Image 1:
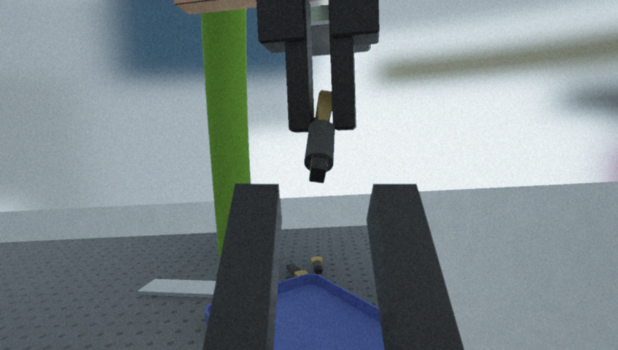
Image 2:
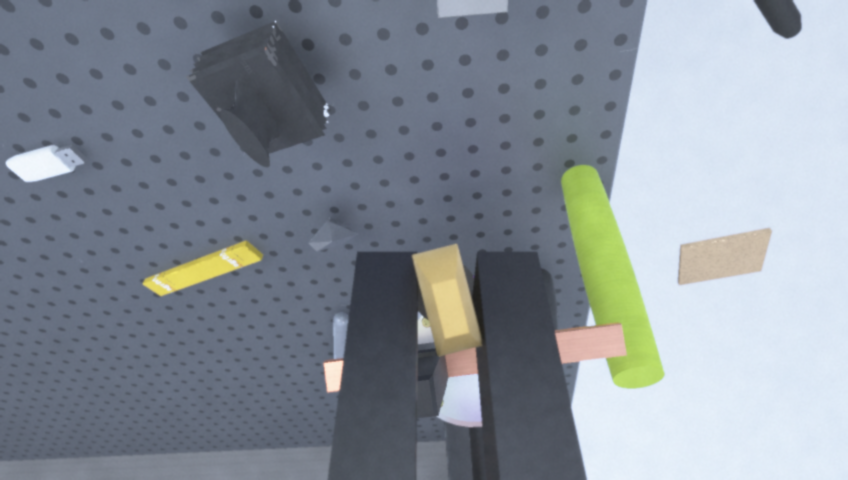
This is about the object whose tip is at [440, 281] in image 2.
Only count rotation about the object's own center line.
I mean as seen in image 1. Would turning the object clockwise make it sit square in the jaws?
no
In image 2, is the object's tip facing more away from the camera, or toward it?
away
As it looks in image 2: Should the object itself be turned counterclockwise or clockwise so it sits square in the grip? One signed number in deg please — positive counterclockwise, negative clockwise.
-14
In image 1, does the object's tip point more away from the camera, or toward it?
toward
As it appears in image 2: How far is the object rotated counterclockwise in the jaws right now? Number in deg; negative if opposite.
+14
